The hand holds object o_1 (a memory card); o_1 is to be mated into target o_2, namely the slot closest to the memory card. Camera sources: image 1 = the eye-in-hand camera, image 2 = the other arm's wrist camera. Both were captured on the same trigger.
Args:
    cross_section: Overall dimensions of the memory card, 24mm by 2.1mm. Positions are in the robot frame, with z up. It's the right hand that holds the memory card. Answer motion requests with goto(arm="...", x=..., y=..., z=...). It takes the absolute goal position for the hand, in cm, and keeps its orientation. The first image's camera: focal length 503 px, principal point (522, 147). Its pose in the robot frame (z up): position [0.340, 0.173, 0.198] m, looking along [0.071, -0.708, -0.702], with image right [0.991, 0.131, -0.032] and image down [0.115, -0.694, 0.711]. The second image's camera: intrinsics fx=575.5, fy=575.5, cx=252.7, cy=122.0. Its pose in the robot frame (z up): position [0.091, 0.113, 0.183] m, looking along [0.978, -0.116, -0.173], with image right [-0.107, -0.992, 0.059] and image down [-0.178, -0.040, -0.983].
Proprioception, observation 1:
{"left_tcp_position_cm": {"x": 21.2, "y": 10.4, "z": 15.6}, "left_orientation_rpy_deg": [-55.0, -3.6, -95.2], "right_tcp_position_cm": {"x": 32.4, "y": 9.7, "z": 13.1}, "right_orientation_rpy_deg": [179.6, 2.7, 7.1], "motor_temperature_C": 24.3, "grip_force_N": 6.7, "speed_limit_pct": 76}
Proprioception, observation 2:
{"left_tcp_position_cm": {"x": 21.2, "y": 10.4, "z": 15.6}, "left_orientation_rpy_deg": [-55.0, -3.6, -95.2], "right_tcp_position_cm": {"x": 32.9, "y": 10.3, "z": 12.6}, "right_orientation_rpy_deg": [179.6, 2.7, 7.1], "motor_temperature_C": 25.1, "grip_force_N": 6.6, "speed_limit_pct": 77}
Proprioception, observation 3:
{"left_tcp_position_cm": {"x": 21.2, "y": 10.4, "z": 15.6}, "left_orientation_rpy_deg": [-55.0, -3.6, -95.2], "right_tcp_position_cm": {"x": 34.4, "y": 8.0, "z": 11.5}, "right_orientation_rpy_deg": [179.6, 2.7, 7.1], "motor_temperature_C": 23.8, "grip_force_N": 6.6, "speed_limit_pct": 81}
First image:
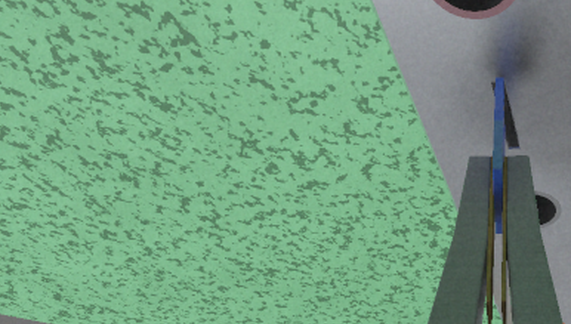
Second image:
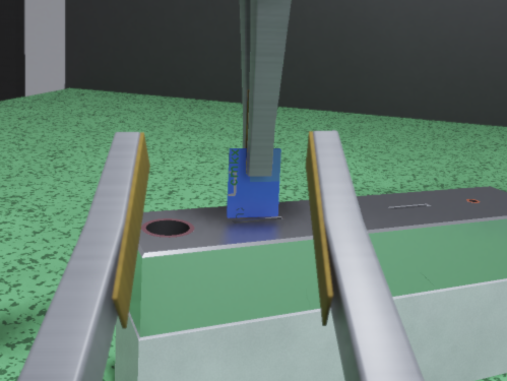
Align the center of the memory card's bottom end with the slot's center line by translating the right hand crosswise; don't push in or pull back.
goto(arm="right", x=34.6, y=7.7, z=11.5)
